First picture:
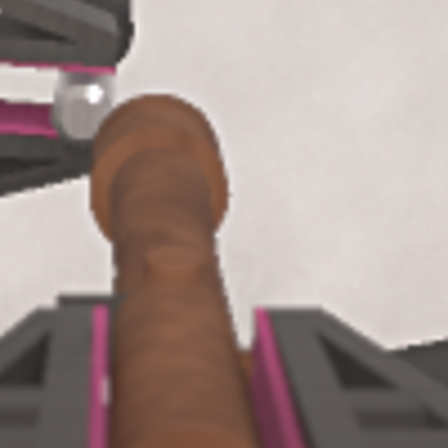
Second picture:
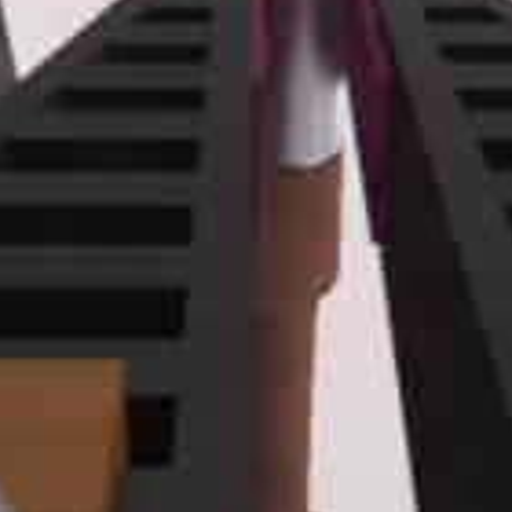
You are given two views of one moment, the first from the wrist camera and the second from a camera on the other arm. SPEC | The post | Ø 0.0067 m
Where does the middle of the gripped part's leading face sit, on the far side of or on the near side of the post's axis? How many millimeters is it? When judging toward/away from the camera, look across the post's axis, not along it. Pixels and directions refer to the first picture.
far side, 3.1 mm

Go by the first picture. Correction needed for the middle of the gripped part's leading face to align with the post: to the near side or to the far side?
near side

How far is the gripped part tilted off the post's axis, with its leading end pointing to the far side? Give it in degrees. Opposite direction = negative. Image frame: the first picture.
0

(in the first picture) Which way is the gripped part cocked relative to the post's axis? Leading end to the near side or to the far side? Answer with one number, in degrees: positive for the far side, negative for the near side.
0
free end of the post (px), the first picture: x=82, y=118
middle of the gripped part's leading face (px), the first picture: x=155, y=155
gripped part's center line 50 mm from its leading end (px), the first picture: x=174, y=356
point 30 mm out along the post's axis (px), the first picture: x=74, y=209
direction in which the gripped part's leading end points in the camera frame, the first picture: [-0.01, -0.35, 0.94]
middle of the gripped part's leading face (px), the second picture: x=270, y=134
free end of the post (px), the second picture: x=300, y=151
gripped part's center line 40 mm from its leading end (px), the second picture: x=265, y=491
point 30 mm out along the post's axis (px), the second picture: x=294, y=447
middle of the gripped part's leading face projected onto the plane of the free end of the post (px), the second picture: x=270, y=104
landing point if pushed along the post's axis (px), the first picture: x=154, y=147
